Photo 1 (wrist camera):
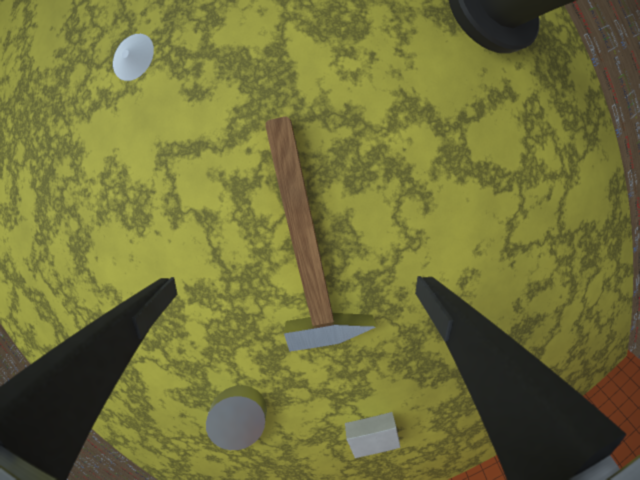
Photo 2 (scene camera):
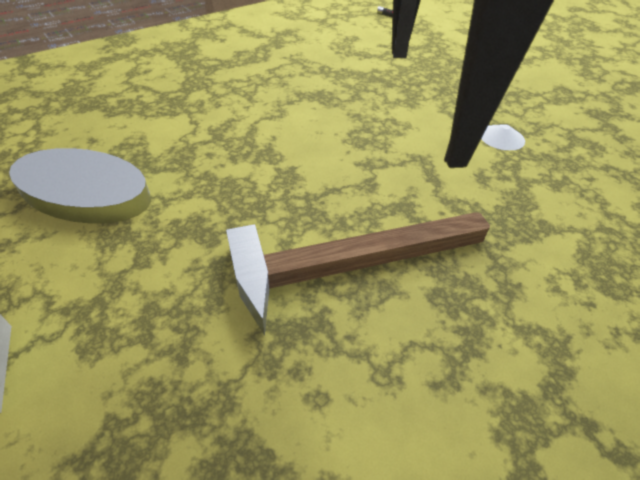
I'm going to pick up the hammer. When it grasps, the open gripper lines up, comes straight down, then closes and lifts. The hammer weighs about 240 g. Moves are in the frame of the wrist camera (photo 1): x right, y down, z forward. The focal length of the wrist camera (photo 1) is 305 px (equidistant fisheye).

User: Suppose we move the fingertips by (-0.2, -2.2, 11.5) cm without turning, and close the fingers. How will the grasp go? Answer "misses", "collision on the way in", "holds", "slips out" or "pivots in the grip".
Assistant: pivots in the grip

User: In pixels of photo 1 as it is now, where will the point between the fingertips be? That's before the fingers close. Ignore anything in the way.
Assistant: (302, 237)

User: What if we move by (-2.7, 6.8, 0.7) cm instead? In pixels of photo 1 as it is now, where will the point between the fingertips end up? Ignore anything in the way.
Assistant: (243, 413)

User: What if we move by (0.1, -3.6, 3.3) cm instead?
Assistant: (300, 209)

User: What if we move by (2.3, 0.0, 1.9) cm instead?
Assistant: (344, 281)

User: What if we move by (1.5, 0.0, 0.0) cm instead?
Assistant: (328, 287)
